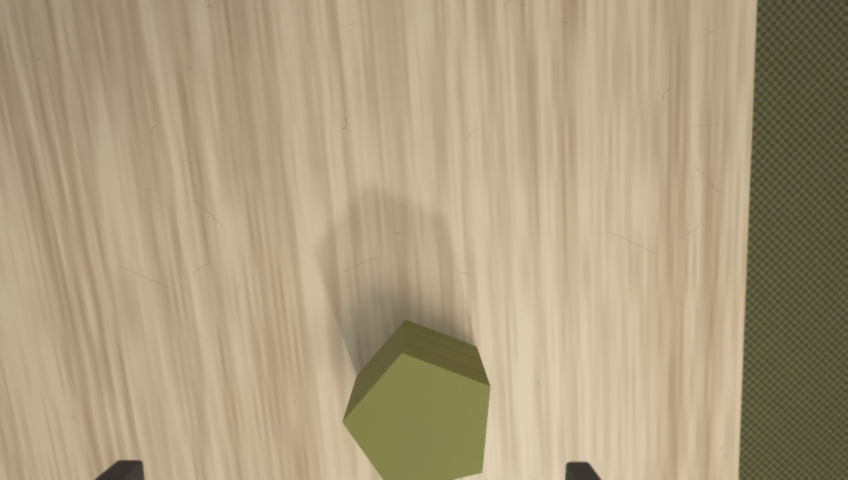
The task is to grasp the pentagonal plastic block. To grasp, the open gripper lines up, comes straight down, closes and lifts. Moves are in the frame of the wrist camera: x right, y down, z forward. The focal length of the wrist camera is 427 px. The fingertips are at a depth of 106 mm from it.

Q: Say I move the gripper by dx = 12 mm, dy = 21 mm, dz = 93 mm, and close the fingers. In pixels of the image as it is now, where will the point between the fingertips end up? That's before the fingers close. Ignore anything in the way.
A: [414, 411]

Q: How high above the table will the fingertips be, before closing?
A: 26 mm

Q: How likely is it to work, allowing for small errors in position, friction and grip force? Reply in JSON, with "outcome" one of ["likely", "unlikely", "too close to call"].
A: {"outcome": "likely"}

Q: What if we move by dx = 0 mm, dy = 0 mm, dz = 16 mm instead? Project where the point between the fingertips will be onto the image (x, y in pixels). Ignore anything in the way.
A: [365, 446]

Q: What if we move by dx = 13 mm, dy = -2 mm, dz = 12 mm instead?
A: [410, 446]

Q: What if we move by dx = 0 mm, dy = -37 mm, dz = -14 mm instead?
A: [345, 343]

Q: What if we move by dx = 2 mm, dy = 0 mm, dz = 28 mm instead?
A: [377, 428]
